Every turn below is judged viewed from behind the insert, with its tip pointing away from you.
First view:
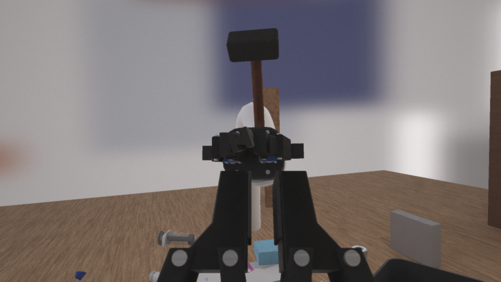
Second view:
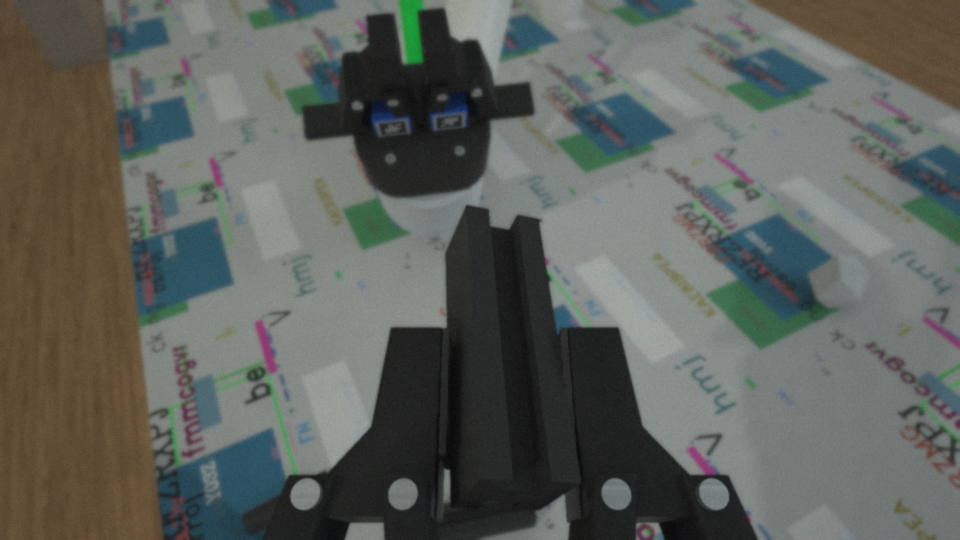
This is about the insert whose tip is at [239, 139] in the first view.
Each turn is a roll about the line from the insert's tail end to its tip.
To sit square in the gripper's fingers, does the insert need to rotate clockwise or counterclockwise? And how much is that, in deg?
18° counterclockwise
